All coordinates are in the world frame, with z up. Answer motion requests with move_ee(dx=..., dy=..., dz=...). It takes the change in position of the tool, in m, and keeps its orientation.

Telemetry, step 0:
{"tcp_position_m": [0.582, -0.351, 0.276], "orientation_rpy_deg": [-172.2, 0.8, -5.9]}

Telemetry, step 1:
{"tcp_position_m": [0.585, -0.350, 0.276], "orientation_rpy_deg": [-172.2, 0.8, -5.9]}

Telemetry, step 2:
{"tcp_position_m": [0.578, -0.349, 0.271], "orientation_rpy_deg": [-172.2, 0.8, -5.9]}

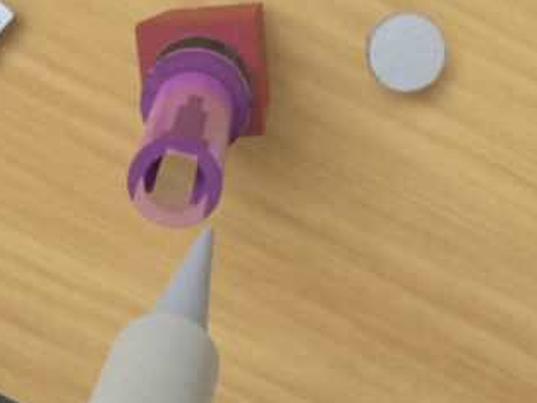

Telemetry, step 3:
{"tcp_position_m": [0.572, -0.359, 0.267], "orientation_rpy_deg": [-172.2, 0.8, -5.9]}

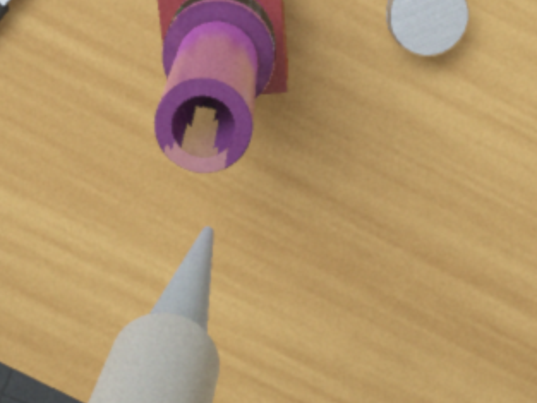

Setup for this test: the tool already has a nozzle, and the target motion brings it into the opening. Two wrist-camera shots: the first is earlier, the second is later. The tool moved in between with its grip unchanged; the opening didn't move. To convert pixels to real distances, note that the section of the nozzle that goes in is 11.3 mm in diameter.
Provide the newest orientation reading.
[-172.2, 0.8, -5.9]
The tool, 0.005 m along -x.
move_ee(dx=-0.005, dy=0.000, dz=0.000)
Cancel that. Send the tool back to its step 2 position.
move_ee(dx=0.006, dy=0.010, dz=0.004)
